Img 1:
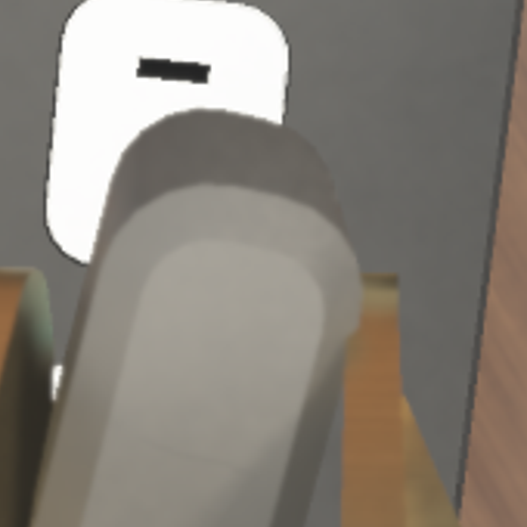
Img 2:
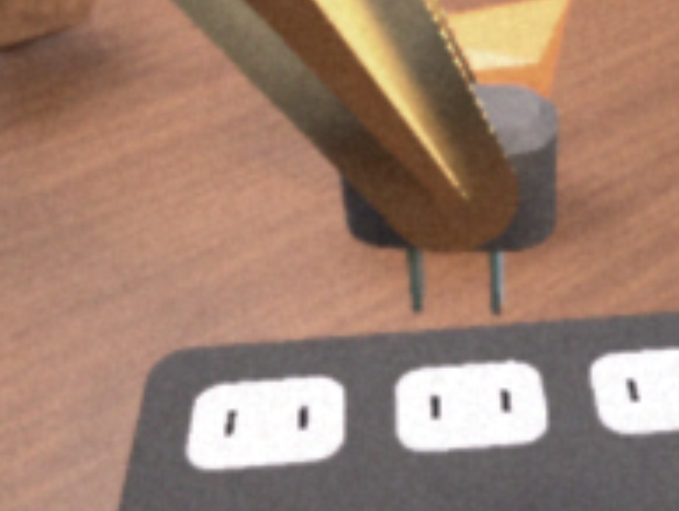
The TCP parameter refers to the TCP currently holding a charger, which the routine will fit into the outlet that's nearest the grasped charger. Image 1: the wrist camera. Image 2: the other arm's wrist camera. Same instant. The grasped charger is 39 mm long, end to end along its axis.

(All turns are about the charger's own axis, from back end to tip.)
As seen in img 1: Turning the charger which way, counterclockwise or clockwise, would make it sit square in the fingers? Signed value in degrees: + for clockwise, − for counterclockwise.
-14

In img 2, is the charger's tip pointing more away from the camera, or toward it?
away

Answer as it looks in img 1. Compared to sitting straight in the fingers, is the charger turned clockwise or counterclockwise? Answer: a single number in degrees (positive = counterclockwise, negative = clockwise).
-14
